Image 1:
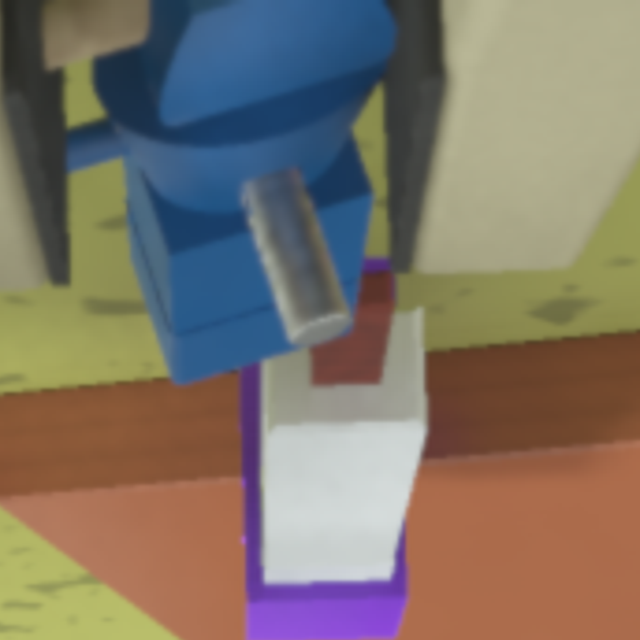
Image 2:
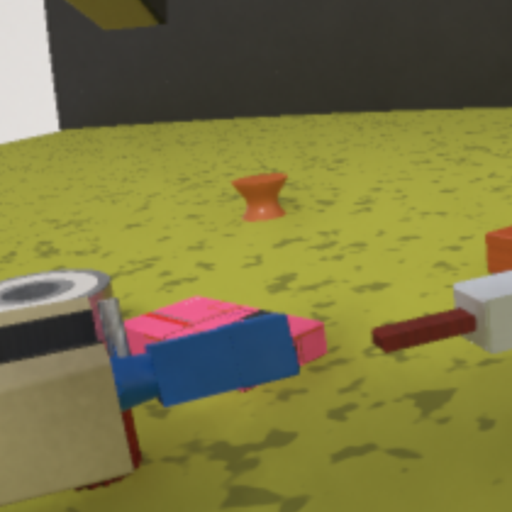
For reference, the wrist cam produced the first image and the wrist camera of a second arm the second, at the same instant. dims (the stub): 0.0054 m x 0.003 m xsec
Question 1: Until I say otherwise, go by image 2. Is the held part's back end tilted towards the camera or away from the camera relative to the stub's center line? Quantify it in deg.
Away, 2°

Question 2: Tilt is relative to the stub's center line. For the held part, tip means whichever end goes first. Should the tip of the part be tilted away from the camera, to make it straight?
Yes

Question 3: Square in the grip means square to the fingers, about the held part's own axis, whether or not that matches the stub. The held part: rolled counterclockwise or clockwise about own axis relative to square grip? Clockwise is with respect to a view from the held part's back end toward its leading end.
Counterclockwise

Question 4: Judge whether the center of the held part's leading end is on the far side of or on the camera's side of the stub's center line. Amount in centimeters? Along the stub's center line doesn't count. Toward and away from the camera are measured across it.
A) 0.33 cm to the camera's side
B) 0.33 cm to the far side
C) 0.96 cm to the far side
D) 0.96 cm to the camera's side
D

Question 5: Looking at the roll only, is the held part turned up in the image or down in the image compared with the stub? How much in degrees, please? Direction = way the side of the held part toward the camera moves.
Up, 16°
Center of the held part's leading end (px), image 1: (241,292)
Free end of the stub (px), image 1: (354,290)
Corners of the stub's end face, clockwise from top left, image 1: (321,276), (386,274), (387,303), (322,305)
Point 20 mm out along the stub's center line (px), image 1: (368,178)
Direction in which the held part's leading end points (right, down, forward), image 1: [-0.01, 0.11, 0.99]
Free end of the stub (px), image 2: (376,341)
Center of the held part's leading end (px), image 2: (285,342)
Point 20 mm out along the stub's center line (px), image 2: (262,367)
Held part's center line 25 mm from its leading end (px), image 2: (123,382)
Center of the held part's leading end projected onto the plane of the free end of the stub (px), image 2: (393,318)
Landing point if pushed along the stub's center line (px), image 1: (243,380)

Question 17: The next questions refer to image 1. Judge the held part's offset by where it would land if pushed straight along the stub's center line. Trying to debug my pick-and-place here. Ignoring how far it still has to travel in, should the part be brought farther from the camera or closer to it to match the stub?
Farther
